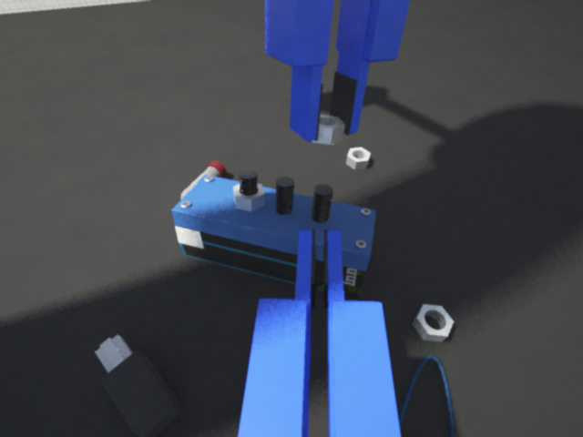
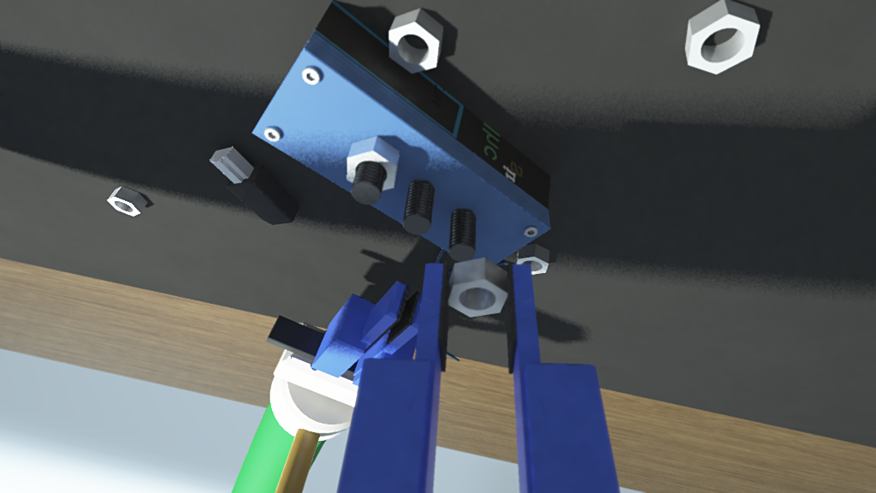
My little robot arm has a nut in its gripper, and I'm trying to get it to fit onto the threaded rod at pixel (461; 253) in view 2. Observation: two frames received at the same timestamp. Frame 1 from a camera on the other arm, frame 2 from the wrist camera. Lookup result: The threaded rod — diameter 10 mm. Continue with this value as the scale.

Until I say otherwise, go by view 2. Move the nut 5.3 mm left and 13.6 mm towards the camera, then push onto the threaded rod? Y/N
No. That move goes the wrong way. Swing the nut's rear end 2 deg away from the camera, pivoting on its leading end. Shift the nut 5.3 mm left and 13.6 mm away from the camera. Then slide it straight on.

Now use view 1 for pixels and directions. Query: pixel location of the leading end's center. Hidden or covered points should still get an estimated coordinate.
(324, 137)

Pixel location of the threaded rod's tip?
(323, 189)

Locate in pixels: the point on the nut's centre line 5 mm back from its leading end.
(325, 128)

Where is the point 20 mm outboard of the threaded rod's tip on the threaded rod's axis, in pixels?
(328, 153)

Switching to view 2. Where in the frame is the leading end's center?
(477, 276)

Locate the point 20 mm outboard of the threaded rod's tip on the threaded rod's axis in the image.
(460, 299)

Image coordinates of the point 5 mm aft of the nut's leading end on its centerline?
(477, 289)

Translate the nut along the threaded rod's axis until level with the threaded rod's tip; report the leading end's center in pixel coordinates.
(478, 227)

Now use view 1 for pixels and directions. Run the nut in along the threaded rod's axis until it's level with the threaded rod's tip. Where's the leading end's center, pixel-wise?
(319, 173)
